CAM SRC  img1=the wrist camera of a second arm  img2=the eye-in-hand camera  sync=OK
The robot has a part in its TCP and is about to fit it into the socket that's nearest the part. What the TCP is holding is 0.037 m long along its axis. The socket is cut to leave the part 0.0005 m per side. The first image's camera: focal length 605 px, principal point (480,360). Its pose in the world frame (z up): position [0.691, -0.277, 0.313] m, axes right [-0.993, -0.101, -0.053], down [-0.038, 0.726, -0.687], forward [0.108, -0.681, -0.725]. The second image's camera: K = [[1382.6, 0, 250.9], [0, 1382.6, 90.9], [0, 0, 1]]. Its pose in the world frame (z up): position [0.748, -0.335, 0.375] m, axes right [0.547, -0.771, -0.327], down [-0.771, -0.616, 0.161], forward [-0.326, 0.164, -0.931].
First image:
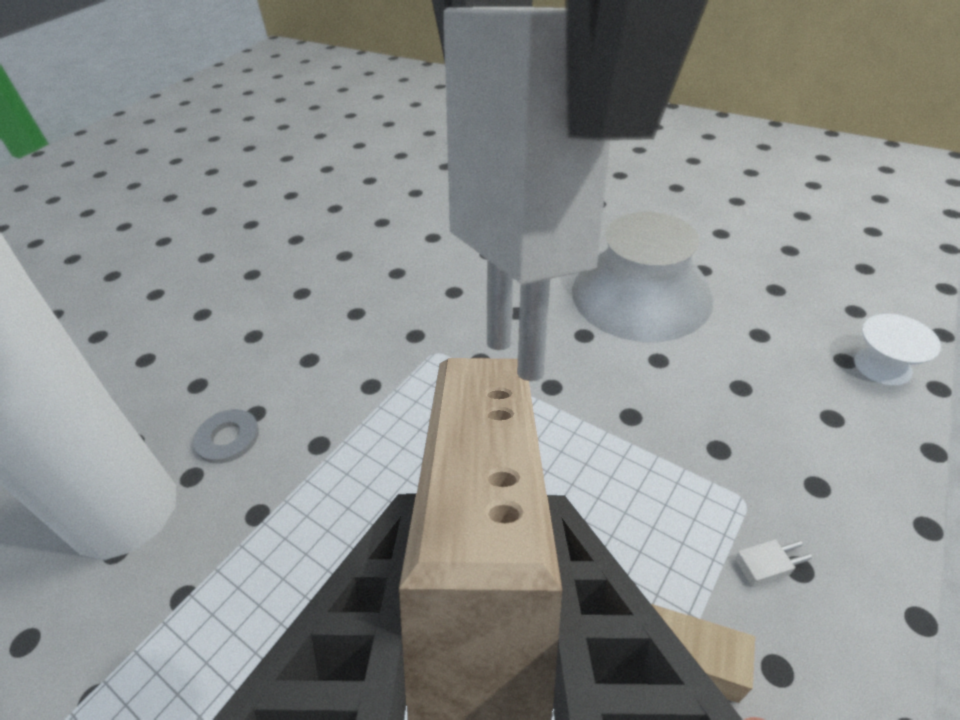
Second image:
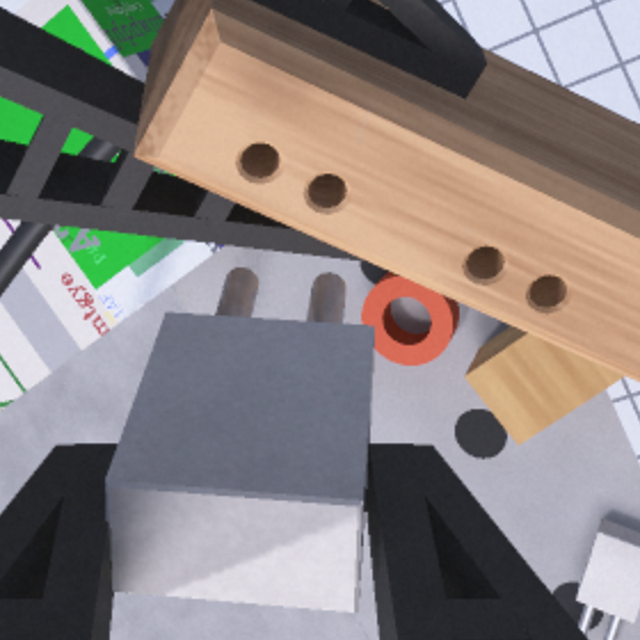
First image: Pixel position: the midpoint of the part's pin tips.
(514,358)
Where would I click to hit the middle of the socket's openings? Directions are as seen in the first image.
(503,493)
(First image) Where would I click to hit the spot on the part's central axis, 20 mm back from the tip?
(519,196)
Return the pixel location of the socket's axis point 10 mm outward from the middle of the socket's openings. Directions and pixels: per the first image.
(504,429)
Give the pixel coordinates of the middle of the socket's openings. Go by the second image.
(294,177)
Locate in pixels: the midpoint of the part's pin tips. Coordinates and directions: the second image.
(285,285)
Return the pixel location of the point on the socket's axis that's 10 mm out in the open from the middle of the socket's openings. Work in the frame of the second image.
(297,225)
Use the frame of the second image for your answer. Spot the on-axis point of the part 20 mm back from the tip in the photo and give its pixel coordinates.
(261,406)
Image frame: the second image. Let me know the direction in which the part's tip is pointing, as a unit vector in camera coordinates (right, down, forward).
[0.12, -0.34, 0.93]
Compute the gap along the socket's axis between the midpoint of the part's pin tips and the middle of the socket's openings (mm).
21
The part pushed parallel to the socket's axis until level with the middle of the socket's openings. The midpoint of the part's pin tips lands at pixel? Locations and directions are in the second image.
(280,179)
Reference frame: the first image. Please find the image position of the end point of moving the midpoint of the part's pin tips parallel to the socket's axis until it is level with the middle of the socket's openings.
(509,498)
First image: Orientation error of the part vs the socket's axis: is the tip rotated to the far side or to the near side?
Far side
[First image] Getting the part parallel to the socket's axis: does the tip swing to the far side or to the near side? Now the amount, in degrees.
8° to the near side
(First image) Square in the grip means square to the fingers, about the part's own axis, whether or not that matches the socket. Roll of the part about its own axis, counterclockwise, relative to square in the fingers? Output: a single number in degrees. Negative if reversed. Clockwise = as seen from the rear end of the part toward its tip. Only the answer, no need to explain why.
0
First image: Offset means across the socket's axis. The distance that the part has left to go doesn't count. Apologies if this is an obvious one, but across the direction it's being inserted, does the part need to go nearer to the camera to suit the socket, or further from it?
further
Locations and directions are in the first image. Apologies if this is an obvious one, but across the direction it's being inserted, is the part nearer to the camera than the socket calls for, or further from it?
nearer
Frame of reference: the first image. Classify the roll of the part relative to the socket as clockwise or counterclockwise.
Counterclockwise
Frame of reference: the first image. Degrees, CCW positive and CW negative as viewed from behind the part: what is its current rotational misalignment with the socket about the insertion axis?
27°
